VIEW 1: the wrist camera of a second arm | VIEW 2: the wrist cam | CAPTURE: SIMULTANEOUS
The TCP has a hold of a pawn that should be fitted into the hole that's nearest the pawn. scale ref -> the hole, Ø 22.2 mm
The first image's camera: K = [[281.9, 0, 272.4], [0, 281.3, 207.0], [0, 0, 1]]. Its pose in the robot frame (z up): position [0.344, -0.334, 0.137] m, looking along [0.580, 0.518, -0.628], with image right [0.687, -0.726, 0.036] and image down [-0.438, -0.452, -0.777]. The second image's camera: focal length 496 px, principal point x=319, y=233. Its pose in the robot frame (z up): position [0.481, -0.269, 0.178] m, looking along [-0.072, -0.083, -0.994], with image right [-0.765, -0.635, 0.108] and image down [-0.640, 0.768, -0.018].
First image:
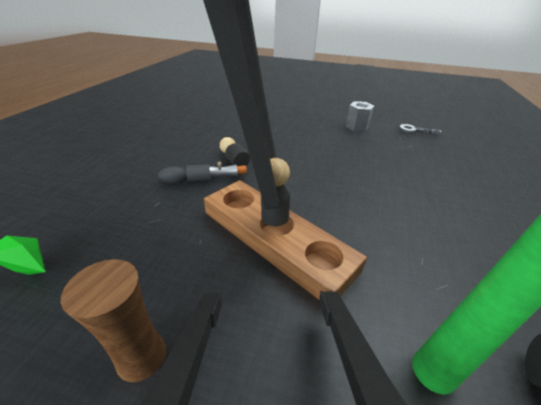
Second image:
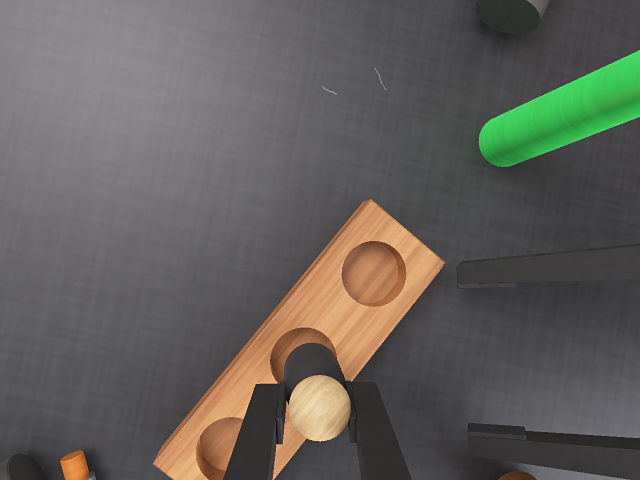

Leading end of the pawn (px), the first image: x=275, y=217
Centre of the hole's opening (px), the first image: x=276, y=223
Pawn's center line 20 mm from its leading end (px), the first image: x=275, y=191
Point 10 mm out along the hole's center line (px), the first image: x=277, y=211
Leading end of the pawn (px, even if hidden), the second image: x=311, y=369
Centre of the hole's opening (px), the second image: x=303, y=360
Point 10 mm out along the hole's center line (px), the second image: x=306, y=368
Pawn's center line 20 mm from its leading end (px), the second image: x=316, y=390
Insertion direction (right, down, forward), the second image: [-0.11, 0.02, 0.99]
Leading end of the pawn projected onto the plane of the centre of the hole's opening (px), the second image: x=309, y=364
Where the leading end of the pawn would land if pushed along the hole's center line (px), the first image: x=274, y=225

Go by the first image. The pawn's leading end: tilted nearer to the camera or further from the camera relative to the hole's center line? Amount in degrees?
1.6° nearer

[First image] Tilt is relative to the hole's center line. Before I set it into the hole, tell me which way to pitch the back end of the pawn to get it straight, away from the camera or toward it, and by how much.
Toward the camera by 1.6°

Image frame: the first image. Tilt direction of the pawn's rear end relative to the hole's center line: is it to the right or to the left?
Left

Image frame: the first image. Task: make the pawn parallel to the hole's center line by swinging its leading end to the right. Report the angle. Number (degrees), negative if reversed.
-2.0

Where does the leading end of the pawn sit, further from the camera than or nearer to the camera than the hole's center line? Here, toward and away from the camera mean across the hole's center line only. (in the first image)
Nearer

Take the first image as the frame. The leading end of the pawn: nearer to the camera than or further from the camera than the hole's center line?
Nearer

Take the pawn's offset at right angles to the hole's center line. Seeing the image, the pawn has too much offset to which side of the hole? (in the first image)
The left

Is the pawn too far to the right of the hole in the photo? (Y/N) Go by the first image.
N
